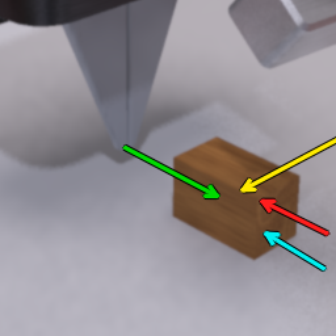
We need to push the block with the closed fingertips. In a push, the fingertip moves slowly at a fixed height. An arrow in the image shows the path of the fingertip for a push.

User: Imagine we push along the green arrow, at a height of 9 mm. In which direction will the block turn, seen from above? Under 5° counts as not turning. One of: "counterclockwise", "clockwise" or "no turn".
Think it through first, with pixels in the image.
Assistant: The push goes from [125, 147] to [217, 196].
In the image, it goes mostly right.
The center of mass is at [234, 196]. Projected to the push's height, it's at [234, 204].
The push's line passes through the center of mass.
Pushing right, through the center of mass, slides it with almost no turn.
Answer: no turn
